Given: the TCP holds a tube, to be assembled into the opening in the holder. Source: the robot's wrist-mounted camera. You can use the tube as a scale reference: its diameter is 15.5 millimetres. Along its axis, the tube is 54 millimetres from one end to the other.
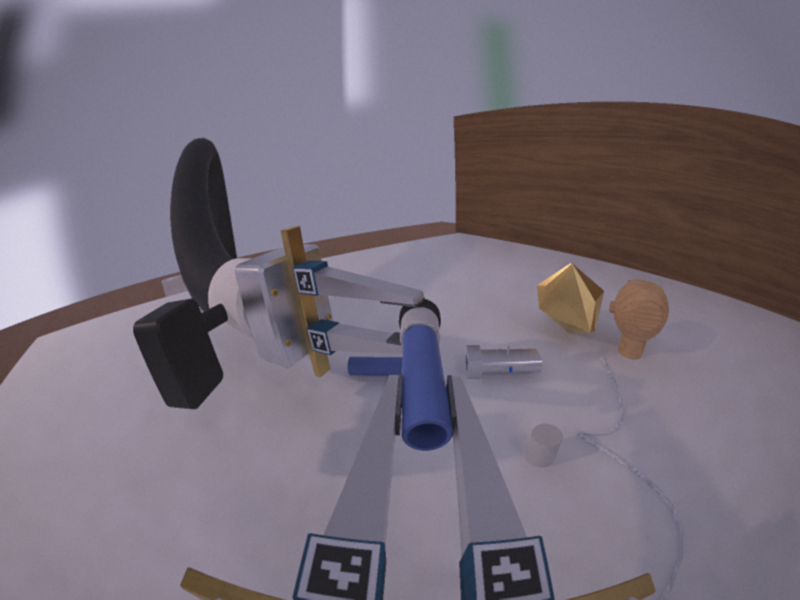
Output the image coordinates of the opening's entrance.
(419, 339)
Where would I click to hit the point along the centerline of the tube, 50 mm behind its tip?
(426, 426)
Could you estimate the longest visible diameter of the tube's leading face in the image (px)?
35 px
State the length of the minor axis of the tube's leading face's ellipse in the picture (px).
29 px
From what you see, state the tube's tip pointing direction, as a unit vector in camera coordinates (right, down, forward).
[0.01, -0.43, 0.90]
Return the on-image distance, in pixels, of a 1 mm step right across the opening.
2.2
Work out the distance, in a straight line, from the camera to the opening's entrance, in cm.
14.9 cm
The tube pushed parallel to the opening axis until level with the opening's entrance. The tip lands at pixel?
(420, 331)
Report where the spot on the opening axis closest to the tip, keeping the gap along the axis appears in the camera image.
(419, 348)
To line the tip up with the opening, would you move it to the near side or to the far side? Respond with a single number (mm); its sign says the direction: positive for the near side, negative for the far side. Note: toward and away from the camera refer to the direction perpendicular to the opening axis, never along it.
-4.1
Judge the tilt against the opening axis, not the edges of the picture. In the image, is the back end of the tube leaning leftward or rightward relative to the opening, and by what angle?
Rightward, 2°
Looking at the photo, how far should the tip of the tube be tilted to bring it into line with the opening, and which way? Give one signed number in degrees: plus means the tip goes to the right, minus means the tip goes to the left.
2°
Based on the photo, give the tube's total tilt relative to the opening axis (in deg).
2 degrees
